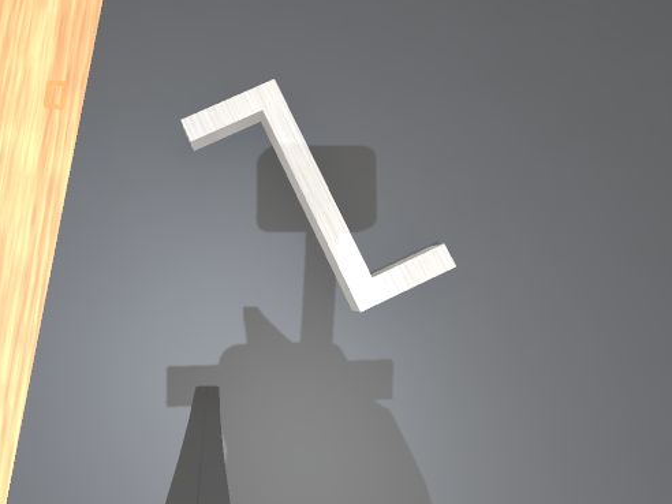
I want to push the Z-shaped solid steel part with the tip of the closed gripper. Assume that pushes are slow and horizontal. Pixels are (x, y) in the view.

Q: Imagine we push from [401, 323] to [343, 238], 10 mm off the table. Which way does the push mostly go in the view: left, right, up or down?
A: up

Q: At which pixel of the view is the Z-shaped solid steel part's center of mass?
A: [313, 195]

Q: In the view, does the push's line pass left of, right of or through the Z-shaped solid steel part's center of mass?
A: Through it

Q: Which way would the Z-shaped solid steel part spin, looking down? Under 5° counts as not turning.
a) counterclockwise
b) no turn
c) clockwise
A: b
